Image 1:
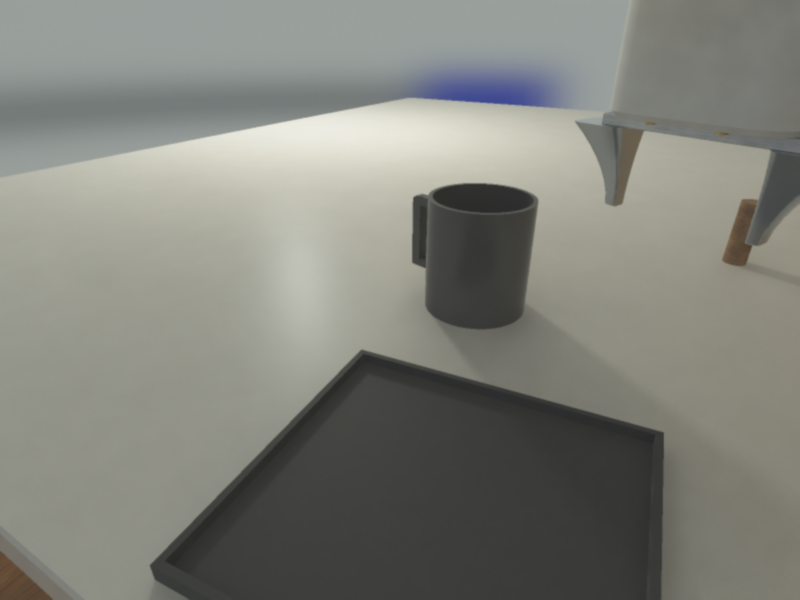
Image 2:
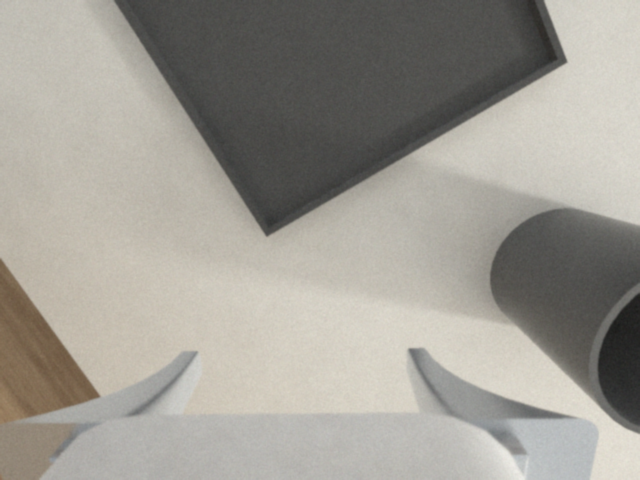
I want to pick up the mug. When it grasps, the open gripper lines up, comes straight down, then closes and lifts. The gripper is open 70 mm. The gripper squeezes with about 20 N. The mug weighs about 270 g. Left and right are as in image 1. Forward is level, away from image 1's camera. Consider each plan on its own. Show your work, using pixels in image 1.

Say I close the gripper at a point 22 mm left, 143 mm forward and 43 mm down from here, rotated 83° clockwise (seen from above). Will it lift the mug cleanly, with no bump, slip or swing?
Open fingertips: (526, 223) and (574, 204)
Their height above the table: 84 mm
Way in: a finger hits the mug at (529, 206).
Answer: No.

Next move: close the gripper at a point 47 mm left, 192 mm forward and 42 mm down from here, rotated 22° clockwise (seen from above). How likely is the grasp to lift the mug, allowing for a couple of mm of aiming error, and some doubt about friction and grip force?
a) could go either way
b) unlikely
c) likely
Open fingertips: (495, 185) and (528, 207)
Their height above the table: 84 mm
Way in: a finger hits the mug at (528, 194).
Answer: b

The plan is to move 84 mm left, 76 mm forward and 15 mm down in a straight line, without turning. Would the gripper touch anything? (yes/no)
Path of the gripper's tip: (677, 221) to (493, 204)
Height above the table: 127 mm to 112 mm
Nothing is in the way.
Answer: no
